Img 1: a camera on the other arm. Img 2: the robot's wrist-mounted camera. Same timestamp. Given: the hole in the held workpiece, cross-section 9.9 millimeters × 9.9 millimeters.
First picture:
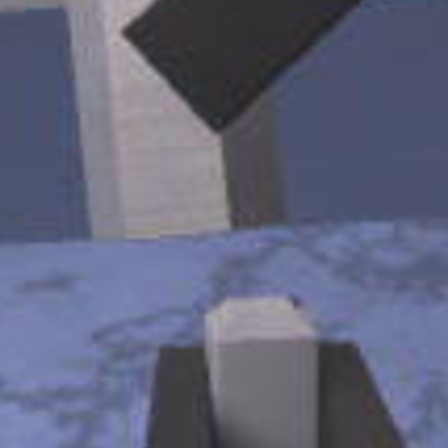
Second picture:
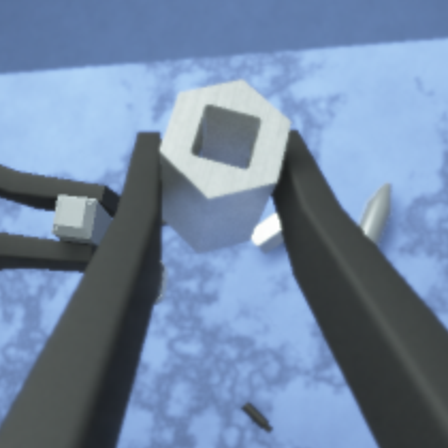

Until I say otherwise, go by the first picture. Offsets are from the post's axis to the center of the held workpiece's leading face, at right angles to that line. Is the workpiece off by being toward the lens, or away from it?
Away from the lens, 31 mm.
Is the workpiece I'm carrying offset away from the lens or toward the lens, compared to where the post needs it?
It's offset away from the lens.
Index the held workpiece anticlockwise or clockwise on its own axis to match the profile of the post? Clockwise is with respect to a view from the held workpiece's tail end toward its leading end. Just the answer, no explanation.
Anticlockwise
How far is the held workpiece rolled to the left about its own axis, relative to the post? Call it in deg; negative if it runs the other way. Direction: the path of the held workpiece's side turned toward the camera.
10
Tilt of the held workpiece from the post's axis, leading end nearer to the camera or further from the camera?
Nearer
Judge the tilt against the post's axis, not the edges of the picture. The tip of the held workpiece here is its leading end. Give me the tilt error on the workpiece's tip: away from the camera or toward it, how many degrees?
Toward the camera, 7°
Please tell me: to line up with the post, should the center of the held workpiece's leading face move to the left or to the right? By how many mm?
7 mm right
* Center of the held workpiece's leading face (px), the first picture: (188, 233)
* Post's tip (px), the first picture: (261, 304)
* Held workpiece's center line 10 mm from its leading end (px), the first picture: (179, 146)
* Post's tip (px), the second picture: (71, 214)
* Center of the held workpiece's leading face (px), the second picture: (212, 205)
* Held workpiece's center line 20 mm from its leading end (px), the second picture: (219, 170)
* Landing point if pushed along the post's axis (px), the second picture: (212, 207)
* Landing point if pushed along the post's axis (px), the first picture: (188, 247)
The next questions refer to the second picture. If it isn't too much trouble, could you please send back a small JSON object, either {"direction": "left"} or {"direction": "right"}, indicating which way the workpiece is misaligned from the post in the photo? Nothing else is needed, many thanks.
{"direction": "right"}
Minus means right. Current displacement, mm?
-31 mm
